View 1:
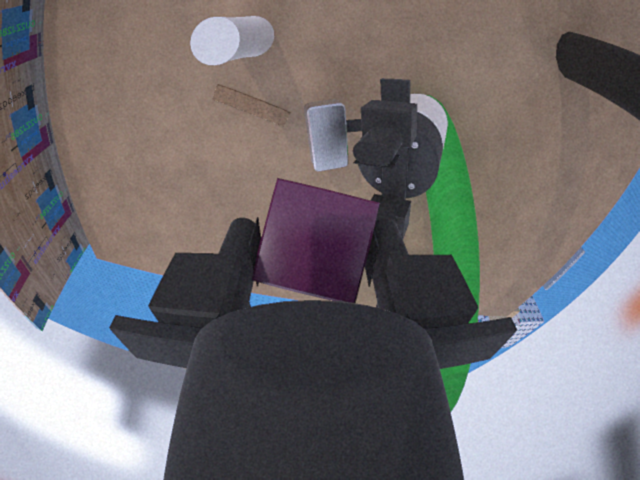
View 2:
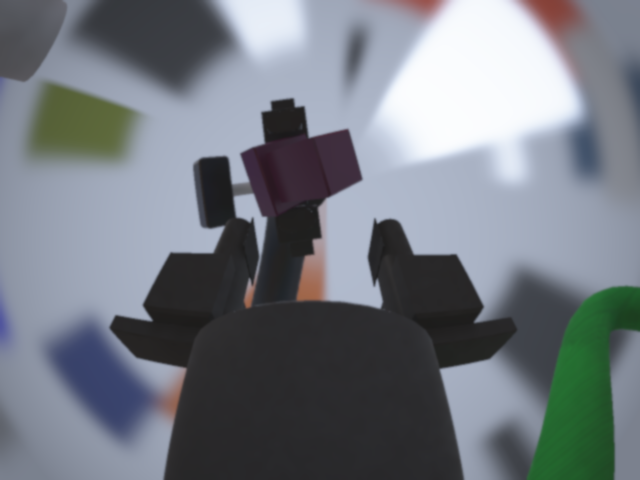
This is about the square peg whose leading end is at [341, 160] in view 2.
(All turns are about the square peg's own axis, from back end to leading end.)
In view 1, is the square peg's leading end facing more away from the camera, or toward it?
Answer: away
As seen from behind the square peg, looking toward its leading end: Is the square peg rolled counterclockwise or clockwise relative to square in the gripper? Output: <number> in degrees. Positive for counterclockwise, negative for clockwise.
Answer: -13
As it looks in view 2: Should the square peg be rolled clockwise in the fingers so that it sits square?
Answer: yes
